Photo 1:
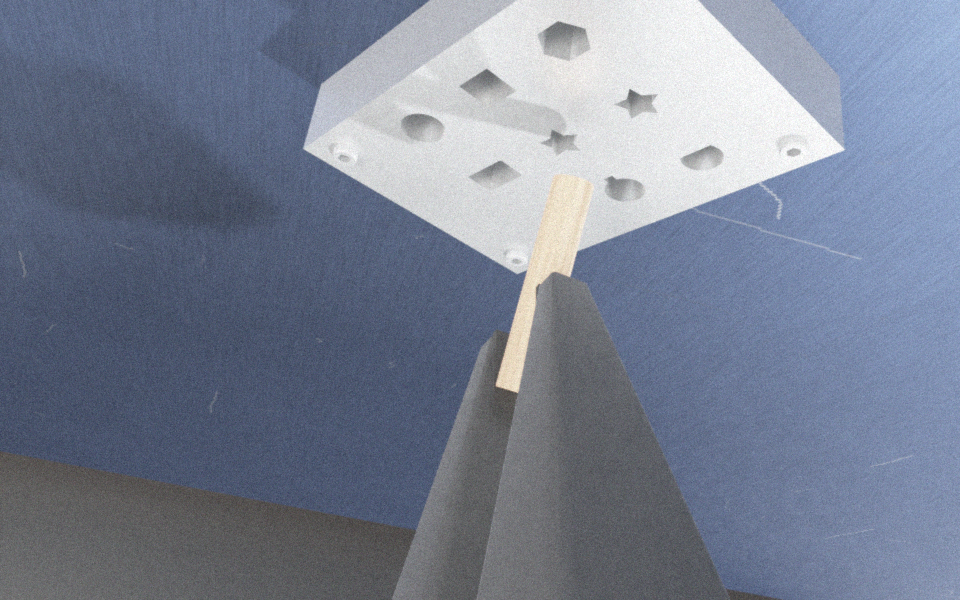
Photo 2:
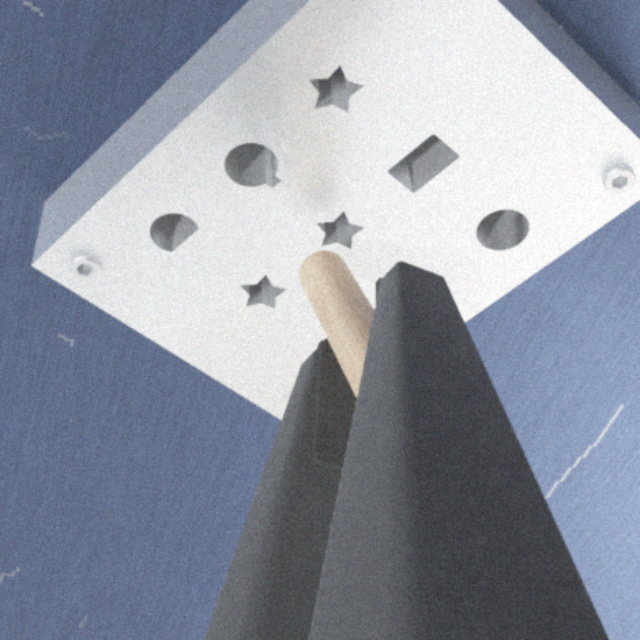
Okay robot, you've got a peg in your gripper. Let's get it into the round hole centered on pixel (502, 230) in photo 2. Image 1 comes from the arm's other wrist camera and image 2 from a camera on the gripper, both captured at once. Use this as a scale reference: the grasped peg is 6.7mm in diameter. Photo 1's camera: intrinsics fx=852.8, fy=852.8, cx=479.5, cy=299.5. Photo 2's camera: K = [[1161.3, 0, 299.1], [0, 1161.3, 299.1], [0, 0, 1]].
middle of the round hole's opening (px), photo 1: [423, 128]
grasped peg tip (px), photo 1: [573, 181]
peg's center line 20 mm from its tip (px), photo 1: [541, 301]
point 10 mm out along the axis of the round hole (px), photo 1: [412, 177]
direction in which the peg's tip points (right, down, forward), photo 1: [0.27, -0.96, 0.10]
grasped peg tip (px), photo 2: [322, 273]
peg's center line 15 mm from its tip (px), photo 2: [346, 316]
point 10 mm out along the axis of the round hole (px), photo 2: [514, 276]
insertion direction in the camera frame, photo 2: [-0.03, -0.67, 0.74]
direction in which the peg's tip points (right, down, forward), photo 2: [-0.18, -0.38, 0.91]
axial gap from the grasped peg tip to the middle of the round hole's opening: 8 mm
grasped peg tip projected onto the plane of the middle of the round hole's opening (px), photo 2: [320, 236]
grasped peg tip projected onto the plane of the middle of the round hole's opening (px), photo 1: [577, 141]
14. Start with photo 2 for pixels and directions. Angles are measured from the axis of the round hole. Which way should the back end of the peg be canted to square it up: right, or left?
It should be canted left.
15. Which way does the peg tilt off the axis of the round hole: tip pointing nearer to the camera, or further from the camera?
further
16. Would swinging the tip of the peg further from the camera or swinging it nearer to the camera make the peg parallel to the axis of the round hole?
nearer
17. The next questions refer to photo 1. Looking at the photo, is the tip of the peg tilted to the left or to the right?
To the right.
